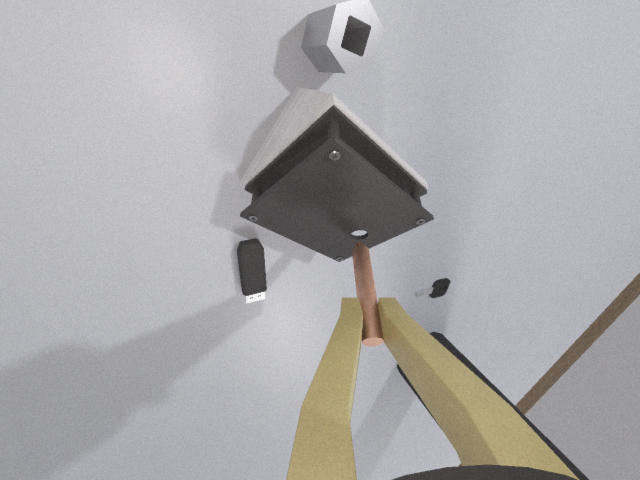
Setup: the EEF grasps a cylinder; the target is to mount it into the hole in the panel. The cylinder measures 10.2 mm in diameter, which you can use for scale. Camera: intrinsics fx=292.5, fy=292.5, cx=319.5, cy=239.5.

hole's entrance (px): (359, 235)
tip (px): (359, 243)
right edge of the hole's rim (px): (368, 234)
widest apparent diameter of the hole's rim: 18 px
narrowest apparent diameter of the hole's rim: 9 px
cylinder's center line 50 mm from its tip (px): (369, 318)
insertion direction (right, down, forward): [0.00, -0.85, 0.52]
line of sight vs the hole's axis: 58°
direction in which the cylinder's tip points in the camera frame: [-0.01, -0.74, 0.67]
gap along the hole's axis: 4.8 mm
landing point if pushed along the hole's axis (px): (358, 236)
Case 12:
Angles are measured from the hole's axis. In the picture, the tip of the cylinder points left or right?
left
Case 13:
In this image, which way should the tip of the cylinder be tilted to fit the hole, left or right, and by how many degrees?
Right, 2 degrees
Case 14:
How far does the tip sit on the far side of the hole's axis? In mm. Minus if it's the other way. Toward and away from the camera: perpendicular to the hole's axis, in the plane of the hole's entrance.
1.4
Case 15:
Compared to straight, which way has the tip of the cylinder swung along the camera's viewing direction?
Away from the camera
